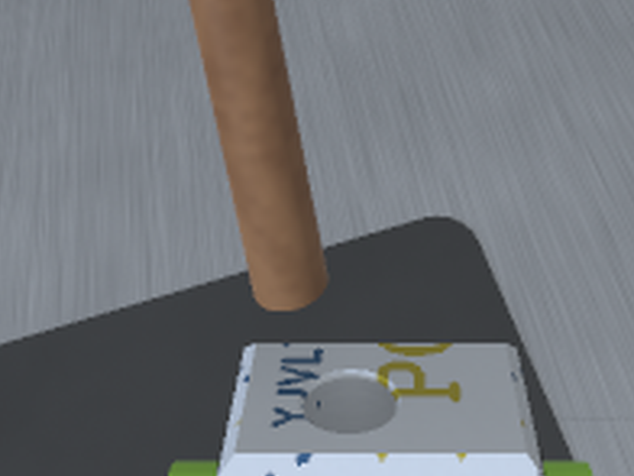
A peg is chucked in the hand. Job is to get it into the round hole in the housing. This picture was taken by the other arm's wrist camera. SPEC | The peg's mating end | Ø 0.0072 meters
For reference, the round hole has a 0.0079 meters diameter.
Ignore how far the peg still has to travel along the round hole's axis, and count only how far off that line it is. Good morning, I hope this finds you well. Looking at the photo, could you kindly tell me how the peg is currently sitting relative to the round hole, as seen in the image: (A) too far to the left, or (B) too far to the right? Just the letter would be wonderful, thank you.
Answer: A
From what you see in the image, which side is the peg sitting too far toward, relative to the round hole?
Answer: The left
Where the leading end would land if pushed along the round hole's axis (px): (291, 321)
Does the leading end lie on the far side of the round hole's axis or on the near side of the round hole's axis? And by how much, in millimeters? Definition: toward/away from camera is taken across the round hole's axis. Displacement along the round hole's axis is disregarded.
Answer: 13 mm to the far side
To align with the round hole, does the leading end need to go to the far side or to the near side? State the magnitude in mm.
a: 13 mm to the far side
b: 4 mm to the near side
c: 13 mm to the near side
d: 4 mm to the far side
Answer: c
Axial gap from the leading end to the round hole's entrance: 4 mm
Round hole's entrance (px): (349, 400)
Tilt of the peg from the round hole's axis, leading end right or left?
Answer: Right
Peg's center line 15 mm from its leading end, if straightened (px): (289, 134)
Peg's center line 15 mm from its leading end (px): (262, 149)
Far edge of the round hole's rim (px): (348, 372)
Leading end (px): (290, 284)
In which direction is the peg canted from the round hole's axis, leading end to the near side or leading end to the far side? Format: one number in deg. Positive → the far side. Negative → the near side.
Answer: 9
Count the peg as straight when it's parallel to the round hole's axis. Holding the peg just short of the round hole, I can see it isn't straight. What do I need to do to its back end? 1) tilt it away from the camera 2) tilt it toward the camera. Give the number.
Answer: 1
